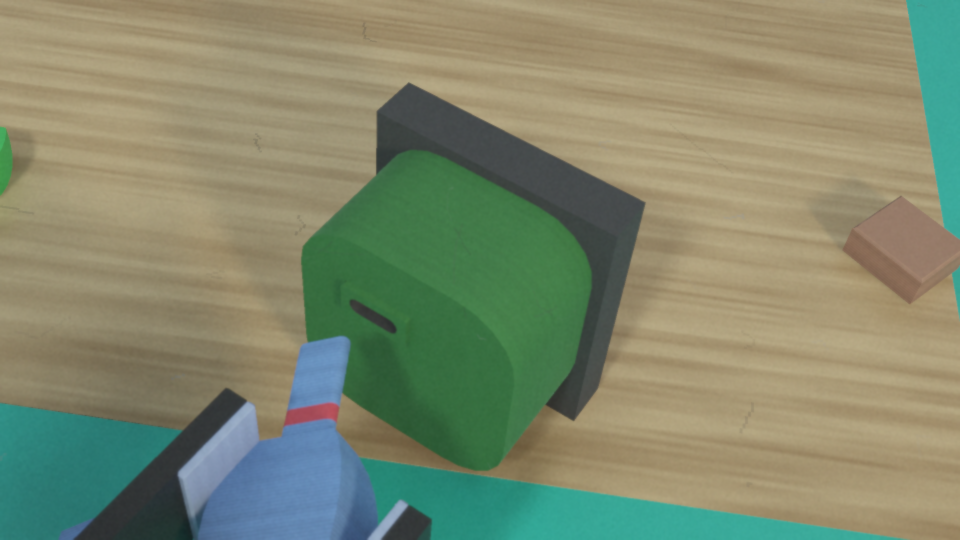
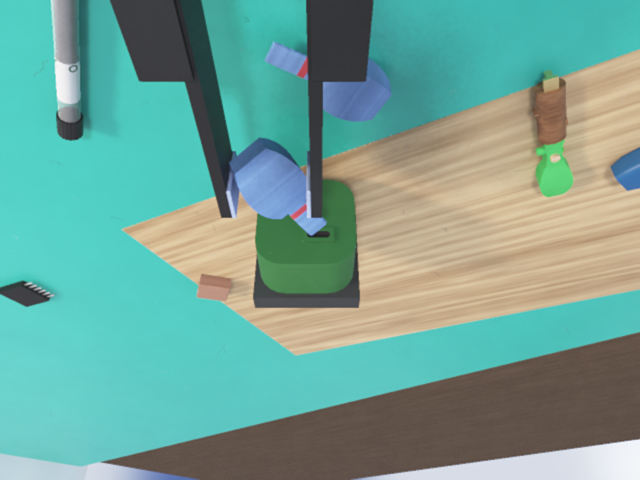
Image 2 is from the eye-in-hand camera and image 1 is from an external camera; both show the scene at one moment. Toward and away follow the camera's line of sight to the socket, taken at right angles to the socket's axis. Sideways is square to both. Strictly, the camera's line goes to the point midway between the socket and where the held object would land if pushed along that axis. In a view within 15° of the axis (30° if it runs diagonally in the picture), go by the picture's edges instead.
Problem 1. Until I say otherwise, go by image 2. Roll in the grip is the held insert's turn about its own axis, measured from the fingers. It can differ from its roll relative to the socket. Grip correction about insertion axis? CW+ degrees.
+26°

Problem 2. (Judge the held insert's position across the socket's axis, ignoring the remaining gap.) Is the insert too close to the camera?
Yes.

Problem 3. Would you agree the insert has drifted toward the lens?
Yes

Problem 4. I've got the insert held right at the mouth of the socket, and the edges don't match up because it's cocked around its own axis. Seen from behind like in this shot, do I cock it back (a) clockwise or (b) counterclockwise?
a

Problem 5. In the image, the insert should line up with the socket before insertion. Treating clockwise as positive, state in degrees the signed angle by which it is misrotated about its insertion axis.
-26°

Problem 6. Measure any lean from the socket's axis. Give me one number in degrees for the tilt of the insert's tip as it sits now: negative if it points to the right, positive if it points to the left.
-30°

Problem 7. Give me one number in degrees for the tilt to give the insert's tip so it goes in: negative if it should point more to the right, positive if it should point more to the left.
+30°
